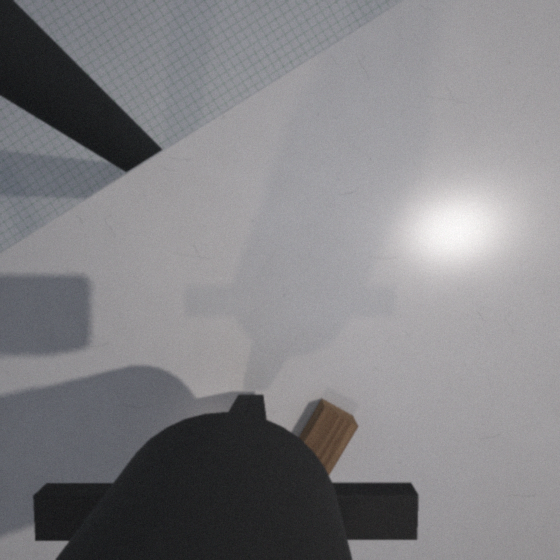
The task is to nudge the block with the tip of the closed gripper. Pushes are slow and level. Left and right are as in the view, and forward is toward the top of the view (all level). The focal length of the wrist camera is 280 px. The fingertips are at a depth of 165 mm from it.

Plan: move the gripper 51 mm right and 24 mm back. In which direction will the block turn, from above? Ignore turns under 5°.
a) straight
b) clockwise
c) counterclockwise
b
